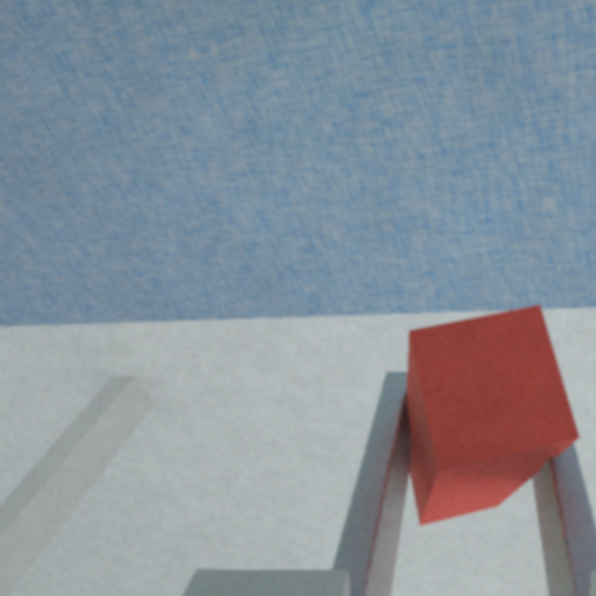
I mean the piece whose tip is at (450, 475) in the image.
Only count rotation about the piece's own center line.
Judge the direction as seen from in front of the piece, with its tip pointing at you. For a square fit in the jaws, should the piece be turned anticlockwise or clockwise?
Anticlockwise
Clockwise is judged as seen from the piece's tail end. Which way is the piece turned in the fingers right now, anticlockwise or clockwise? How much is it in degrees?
Anticlockwise, 13.8°
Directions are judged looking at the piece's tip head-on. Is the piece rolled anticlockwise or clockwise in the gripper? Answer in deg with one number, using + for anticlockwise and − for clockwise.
-13.8
